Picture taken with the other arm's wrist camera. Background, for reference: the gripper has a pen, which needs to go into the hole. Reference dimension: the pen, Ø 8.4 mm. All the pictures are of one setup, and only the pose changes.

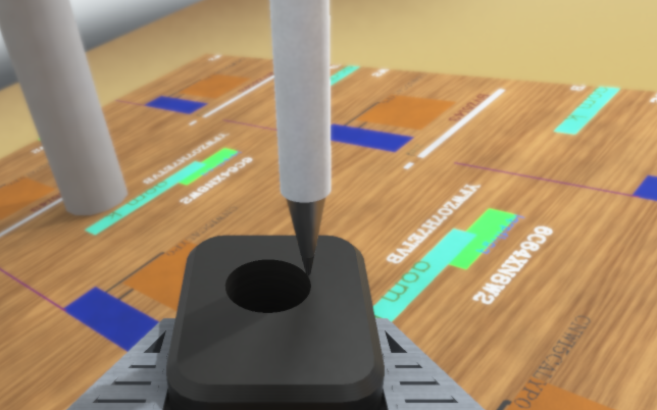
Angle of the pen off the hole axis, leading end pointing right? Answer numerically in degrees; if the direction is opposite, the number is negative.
3
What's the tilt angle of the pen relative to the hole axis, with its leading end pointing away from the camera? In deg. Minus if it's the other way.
0
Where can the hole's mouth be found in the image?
(268, 284)
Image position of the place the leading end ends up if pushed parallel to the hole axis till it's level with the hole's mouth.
(308, 274)
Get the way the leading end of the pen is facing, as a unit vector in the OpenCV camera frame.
[0.05, 0.84, 0.54]

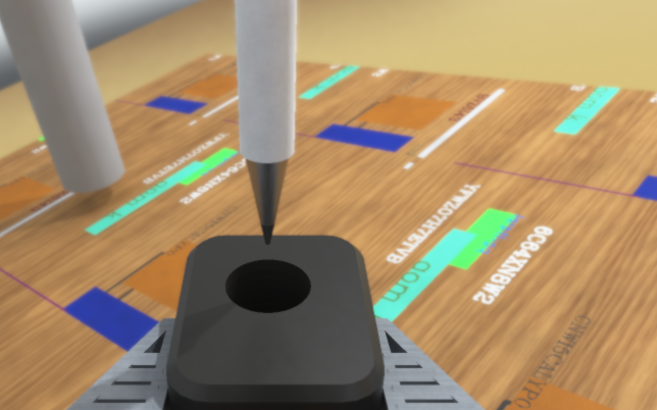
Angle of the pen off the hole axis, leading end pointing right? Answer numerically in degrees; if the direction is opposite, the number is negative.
0
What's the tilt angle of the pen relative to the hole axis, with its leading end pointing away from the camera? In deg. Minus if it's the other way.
0
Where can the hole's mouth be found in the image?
(268, 284)
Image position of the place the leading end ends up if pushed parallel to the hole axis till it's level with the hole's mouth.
(268, 284)
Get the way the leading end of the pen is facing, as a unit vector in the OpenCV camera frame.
[0.00, 0.83, 0.55]

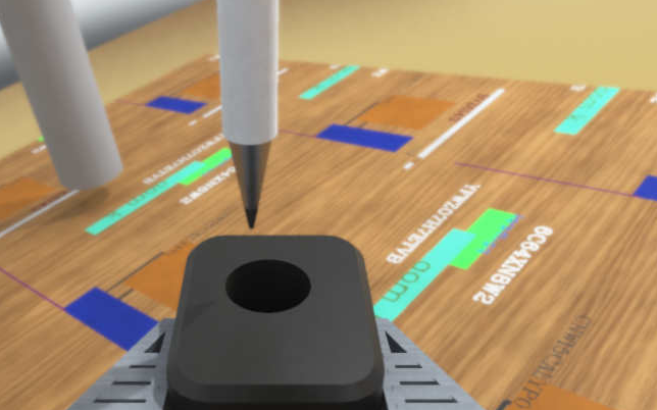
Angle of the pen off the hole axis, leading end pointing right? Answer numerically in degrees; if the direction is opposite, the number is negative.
0
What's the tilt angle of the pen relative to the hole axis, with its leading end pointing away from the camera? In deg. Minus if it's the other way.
0
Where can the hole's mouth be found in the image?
(268, 284)
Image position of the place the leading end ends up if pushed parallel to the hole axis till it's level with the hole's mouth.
(252, 280)
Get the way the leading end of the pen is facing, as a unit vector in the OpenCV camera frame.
[-0.01, 0.83, 0.55]
